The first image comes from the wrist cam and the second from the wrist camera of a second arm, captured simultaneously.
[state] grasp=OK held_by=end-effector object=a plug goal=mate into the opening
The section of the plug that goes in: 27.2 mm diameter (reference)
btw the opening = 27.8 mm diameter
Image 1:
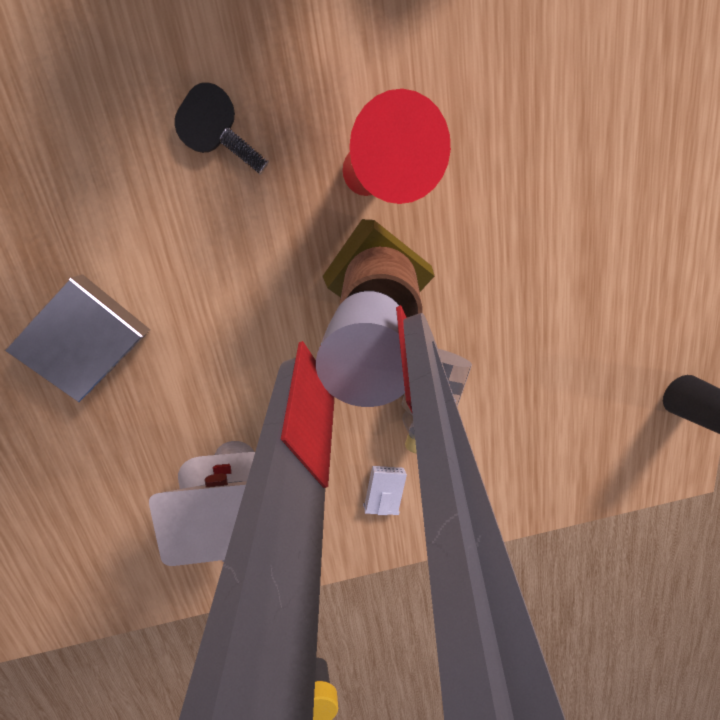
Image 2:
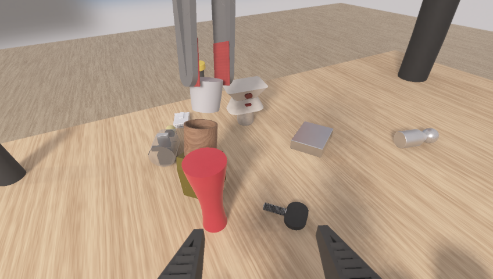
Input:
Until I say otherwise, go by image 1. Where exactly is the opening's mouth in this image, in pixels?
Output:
x=380, y=313
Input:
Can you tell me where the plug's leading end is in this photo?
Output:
x=369, y=324
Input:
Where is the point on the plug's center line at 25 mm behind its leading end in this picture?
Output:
x=366, y=365
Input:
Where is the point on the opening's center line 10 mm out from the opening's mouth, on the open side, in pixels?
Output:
x=380, y=326
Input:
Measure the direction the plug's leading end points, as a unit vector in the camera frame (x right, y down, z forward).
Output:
[0.05, -0.55, 0.84]
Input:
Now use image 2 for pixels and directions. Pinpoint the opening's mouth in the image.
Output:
x=200, y=123
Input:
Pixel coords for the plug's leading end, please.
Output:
x=205, y=109
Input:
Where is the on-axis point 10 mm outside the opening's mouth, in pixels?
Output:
x=200, y=113
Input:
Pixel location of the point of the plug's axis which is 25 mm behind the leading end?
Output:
x=206, y=80
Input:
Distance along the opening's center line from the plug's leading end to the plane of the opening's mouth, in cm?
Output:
1.4 cm
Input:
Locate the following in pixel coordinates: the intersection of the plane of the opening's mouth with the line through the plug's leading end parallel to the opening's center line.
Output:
x=205, y=124
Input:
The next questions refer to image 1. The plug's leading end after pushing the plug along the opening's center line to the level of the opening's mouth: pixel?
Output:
x=370, y=306
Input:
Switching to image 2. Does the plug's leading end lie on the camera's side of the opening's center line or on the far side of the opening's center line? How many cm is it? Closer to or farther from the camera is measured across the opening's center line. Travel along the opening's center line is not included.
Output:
camera's side, 0.2 cm
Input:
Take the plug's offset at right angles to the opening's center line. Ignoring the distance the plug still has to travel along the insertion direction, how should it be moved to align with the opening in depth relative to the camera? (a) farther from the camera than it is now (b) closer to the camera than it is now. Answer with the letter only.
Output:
a
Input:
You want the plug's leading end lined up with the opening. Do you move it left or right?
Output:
left
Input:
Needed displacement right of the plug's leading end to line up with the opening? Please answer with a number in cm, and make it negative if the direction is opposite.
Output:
-0.4
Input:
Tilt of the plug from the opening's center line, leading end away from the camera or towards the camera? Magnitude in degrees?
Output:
0 degrees
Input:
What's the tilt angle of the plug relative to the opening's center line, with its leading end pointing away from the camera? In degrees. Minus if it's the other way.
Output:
0
